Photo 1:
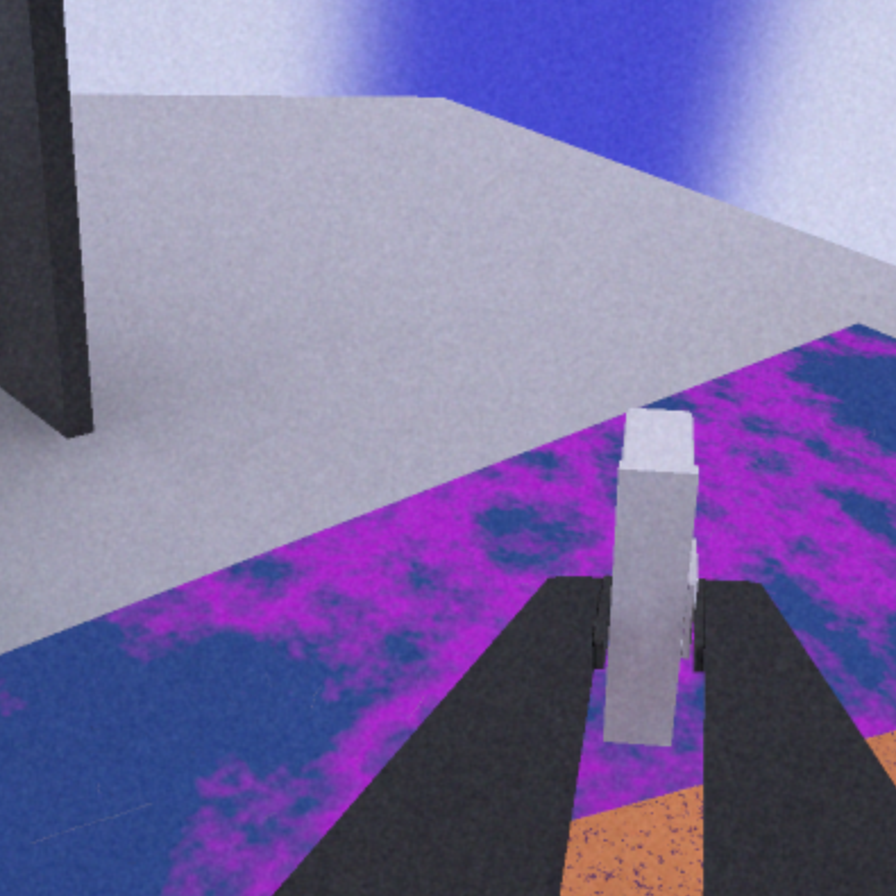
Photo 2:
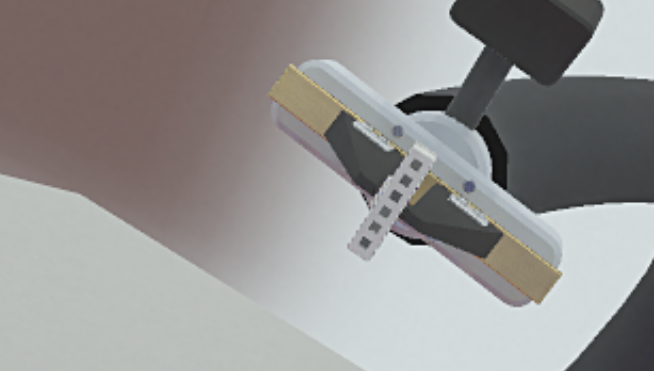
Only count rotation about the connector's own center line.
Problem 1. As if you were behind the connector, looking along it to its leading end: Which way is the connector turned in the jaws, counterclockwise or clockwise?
clockwise
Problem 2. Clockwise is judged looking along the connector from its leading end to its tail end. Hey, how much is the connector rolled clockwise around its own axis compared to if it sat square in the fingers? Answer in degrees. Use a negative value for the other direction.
-4.0
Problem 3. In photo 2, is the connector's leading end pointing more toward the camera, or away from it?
toward
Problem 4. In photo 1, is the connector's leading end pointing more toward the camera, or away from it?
away
